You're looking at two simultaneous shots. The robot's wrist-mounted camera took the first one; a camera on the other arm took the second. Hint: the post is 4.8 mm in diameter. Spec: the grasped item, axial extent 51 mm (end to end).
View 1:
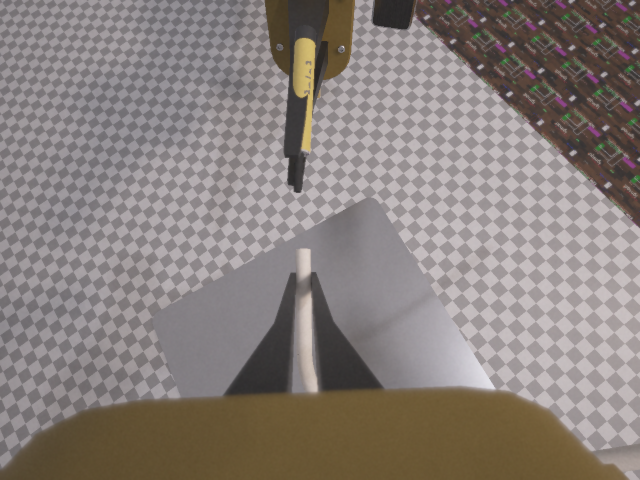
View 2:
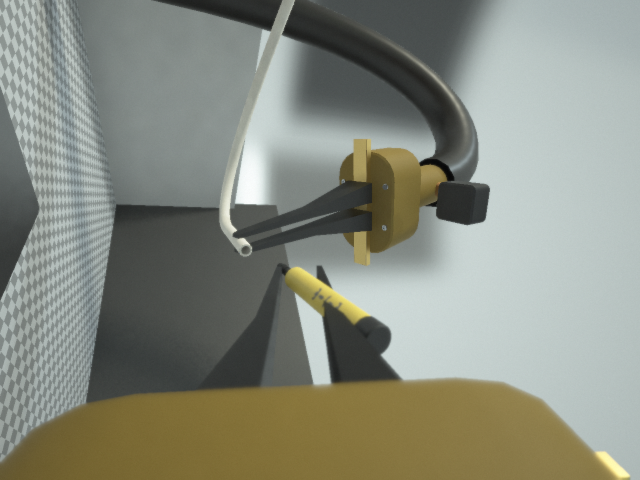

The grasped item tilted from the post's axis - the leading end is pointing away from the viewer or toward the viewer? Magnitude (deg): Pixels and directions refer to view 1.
Away, 2 deg

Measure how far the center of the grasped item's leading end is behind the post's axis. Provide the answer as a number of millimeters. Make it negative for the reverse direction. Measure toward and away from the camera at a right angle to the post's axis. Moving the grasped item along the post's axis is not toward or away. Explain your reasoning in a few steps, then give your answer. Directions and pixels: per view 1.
View 1: leading end at [303, 249], post at [297, 191]
View 2: leading end at [245, 250], post at [280, 266]
Let g be the gap along the axis, d the offset away from view 1's camera, and s the offset to the right in view 1
s ≈ 4.2 mm
In view 1 it looks 28.8 mm out along the axis: 0.97 g + 0.25 d = 28.8
In view 2 it looks 4.6 mm across the axis (down is positive): 0.74 d - 0.67 s = 4.6
Solving: g = 27.1 mm, d = 10.0 mm
Answer: +10.0

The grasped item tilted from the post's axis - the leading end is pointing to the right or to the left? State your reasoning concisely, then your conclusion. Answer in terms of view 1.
Leading end at [303, 249]
50 mm back along its center line: [304, 351]
If it were straight, that would be at [298, 350]
The difference has a component of 6.2 px to the right
At about 2.05 px/mm, that's 6.2 / 2.05 = 3.0 mm
Its rear end leans asin(3.0 / 50) = 3° that way, so its leading end points to the left
Answer: Left

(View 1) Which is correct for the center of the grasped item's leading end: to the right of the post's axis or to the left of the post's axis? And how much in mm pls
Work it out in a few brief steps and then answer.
Leading end at [303, 249], post at [297, 191]
Gap along the axis ≈ 27.2 mm
Pushed straight on, it lands at [305, 197]
Its miss has a component of 8.3 px to the right
Scale that way ≈ 1.99 px/mm
Offset = 8.3 / 1.99 = 4.2 mm
Answer: Right, 4.2 mm

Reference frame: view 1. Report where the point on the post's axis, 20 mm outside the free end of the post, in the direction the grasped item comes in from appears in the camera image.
[295, 232]

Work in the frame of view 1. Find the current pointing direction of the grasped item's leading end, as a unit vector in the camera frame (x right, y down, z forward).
[-0.02, -0.99, 0.15]

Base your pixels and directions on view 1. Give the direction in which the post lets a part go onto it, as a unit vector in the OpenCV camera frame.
[0.04, -0.99, 0.13]

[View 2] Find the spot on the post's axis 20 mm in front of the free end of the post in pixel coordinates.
[267, 256]

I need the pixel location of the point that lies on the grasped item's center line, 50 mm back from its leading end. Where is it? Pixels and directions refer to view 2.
[227, 228]

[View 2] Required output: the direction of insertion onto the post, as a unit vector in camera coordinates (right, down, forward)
[0.47, 0.21, -0.86]

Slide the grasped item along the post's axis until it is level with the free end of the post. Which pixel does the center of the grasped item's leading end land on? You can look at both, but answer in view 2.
[260, 263]
